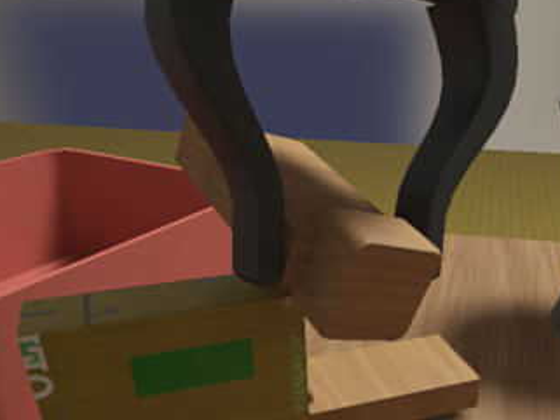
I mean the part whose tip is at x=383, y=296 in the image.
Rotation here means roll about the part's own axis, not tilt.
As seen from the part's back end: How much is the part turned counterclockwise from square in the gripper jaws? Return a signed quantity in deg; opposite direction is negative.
7
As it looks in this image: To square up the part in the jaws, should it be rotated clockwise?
No
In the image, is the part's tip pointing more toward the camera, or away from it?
Toward
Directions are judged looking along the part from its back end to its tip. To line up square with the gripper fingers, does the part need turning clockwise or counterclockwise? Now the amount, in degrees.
Clockwise, 7°
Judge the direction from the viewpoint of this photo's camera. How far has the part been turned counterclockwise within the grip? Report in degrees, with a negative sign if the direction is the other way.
-7
